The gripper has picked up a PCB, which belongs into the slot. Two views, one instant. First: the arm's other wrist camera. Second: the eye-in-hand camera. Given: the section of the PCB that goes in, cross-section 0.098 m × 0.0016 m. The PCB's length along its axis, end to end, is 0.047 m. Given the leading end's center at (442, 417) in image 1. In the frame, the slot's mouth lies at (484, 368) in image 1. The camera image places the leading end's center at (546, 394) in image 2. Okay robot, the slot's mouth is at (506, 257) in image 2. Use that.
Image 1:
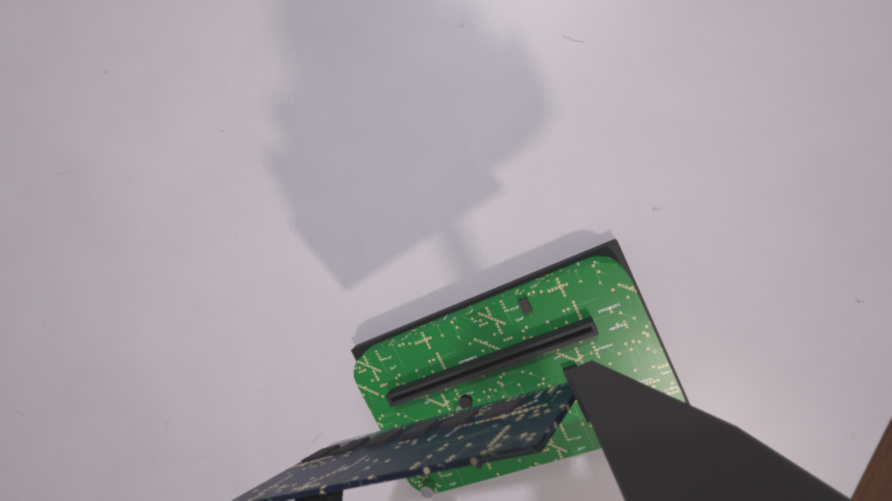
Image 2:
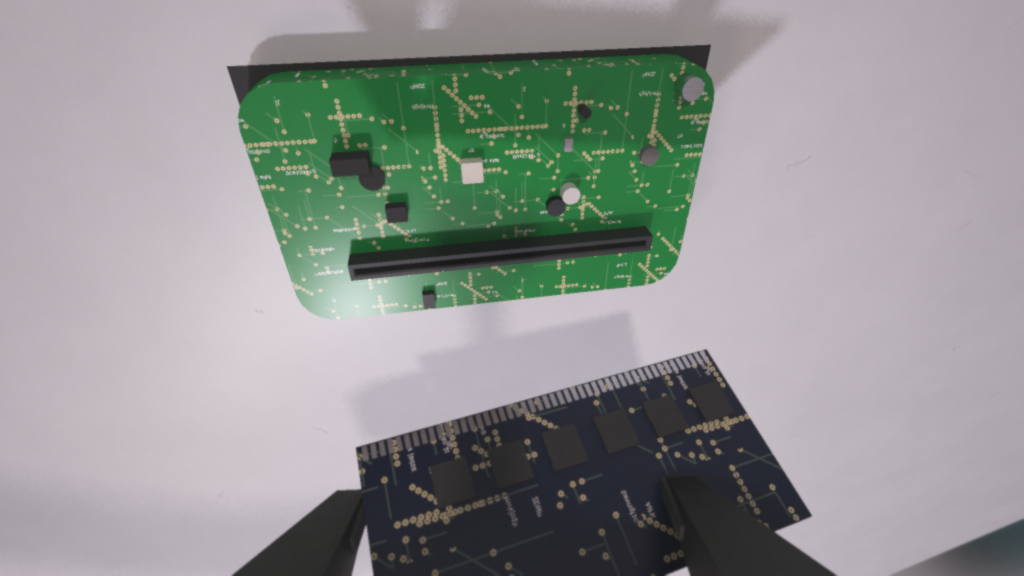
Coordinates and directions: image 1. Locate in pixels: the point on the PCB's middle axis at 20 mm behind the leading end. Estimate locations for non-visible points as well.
(408, 440)
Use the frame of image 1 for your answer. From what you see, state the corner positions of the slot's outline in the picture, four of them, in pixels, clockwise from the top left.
(393, 397), (585, 329), (587, 333), (395, 401)
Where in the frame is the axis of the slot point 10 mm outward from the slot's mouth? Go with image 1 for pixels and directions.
(480, 379)
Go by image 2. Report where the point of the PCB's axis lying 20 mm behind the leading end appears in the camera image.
(575, 468)
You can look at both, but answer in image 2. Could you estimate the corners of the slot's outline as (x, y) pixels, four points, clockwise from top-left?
(361, 269), (641, 241), (640, 246), (362, 274)
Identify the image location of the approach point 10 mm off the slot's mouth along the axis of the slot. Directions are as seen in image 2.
(511, 274)
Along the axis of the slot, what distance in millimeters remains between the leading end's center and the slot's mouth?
52.0 mm
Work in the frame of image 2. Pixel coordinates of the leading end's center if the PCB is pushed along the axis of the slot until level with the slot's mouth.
(513, 281)
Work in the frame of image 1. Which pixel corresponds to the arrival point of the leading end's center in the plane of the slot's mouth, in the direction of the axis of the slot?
(469, 349)
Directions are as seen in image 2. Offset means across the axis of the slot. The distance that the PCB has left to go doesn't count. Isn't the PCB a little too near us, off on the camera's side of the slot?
No
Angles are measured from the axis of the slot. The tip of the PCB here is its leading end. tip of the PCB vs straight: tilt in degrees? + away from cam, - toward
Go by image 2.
-18°
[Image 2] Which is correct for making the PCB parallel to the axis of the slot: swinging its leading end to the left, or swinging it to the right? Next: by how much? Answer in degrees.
Right, 5 degrees
